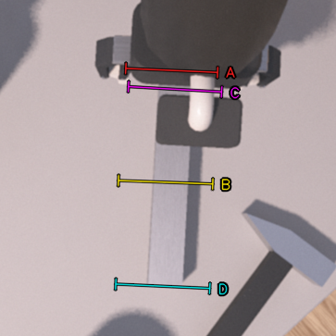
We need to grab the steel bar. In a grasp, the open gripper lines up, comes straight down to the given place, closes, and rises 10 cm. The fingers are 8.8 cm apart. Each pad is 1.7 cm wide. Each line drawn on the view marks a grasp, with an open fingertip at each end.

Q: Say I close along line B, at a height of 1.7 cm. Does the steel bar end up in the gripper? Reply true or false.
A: true
